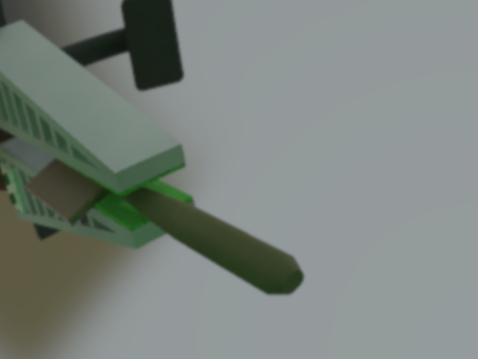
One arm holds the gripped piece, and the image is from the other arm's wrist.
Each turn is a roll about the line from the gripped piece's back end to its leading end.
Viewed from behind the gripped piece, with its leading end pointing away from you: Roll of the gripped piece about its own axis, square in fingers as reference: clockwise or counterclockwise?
clockwise

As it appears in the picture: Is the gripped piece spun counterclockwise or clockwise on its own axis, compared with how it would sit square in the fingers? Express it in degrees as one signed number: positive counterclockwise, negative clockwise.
18

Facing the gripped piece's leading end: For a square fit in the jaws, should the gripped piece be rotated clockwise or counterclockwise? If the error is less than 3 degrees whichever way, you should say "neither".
clockwise
